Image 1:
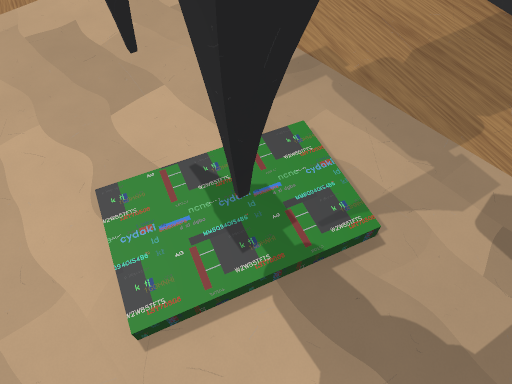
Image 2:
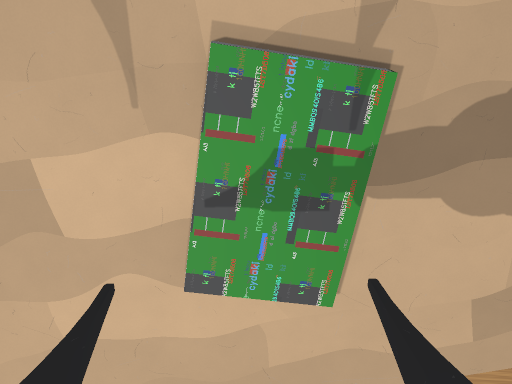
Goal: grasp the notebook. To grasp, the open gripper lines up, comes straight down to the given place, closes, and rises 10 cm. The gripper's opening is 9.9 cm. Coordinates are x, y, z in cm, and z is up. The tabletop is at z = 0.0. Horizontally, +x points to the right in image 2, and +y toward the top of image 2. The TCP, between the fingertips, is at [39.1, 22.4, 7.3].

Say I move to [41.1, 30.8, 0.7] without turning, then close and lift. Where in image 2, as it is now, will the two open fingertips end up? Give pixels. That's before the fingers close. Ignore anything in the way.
[173, 45] and [390, 45]

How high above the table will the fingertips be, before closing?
0.7 cm

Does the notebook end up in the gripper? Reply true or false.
false

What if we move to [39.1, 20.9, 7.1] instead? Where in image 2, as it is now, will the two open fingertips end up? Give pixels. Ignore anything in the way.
[120, 317] and [362, 311]

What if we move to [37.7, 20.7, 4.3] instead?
[104, 280] and [315, 276]

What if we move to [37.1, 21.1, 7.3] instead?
[67, 316] and [314, 310]
